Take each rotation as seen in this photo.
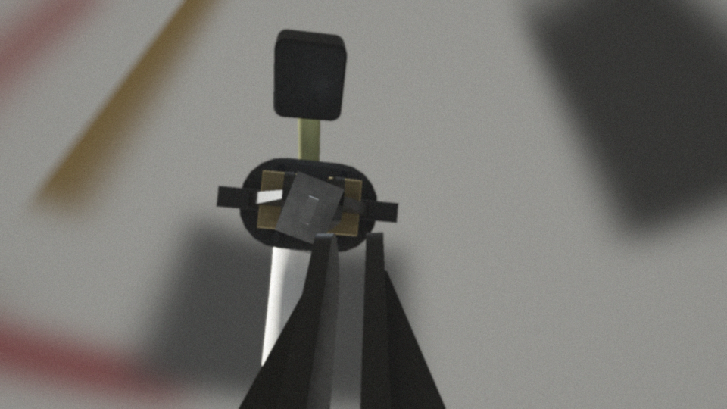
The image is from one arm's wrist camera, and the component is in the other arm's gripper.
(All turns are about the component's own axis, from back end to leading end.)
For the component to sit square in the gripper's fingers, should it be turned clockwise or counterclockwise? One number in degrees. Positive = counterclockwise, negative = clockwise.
16
